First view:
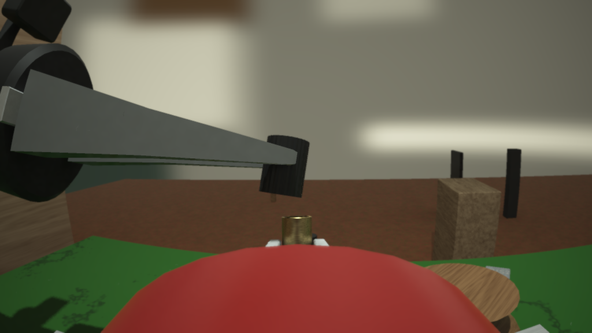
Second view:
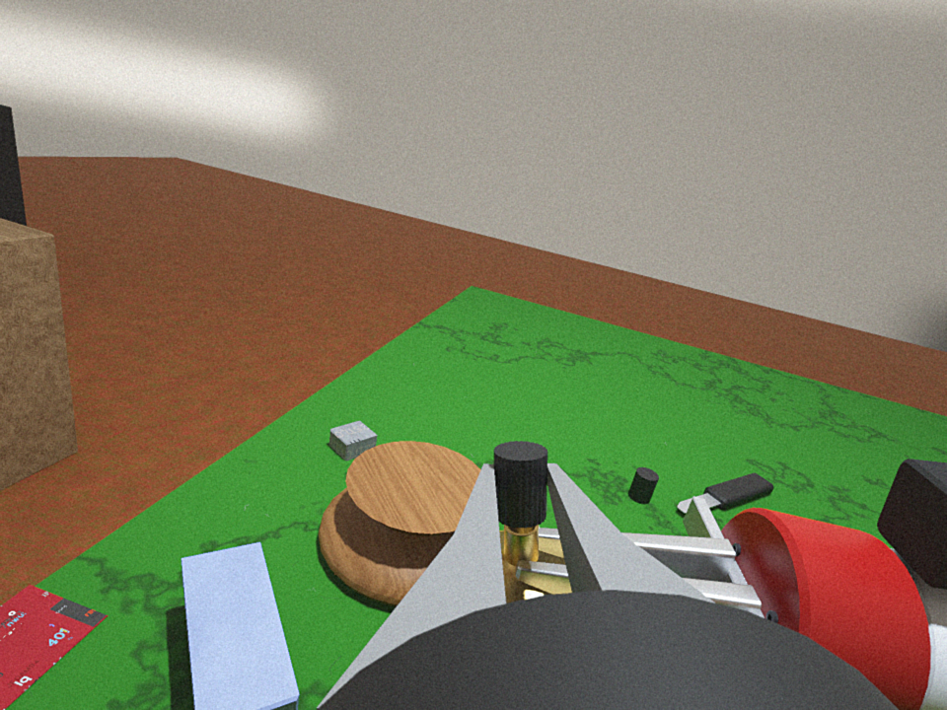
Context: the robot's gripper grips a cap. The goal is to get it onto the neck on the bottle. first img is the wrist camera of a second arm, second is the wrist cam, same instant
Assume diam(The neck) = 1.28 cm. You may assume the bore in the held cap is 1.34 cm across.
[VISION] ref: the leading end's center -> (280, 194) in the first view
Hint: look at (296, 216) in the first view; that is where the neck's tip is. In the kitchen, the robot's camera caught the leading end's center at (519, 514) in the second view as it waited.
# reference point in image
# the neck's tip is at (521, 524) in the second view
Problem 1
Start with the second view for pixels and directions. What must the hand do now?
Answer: Tilt the cap's back end 9.3 degrees toward the viewer, pivoting on its leading end. Move the cap 1 mm to the right and 7 mm away from the viewer. Then slide it straight on.
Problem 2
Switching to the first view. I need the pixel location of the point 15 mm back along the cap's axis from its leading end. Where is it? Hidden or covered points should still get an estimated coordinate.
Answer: (285, 160)
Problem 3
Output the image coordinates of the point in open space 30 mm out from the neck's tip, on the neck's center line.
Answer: (295, 146)
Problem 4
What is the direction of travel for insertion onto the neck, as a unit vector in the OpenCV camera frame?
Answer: [0.01, 0.99, -0.10]
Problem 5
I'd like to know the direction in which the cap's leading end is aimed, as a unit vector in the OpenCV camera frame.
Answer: [-0.15, 0.98, -0.09]
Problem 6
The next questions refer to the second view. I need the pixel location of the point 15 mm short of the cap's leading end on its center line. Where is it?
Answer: (520, 474)
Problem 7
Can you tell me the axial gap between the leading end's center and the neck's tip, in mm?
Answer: 9
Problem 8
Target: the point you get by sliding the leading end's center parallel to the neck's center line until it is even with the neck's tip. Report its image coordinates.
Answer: (519, 536)
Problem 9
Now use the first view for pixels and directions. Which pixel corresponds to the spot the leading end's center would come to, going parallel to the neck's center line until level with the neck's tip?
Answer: (280, 216)
